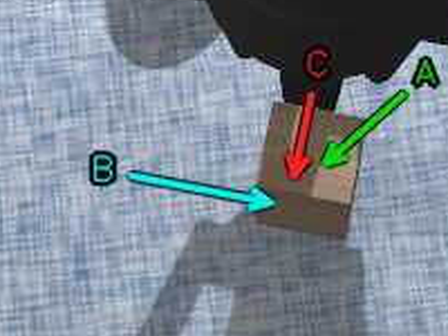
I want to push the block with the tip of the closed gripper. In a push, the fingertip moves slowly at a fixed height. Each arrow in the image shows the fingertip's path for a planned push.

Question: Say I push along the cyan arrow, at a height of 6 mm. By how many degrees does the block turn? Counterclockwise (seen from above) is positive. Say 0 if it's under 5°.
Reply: 24
